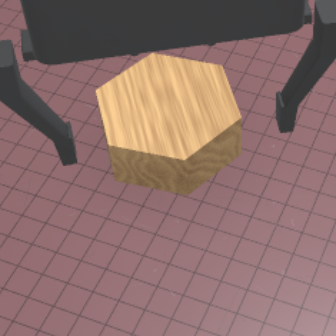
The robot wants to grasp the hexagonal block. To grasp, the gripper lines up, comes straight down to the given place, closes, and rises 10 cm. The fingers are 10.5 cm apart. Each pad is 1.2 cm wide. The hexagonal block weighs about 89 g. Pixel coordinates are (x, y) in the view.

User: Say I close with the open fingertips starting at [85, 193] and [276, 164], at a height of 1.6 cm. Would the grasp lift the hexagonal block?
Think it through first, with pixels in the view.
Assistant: Way in: clear.
The fingers overlap it by 1.5 cm from their tips.
They meet a corner or a slope.
That's too steep for friction to hold.
Answer: No.
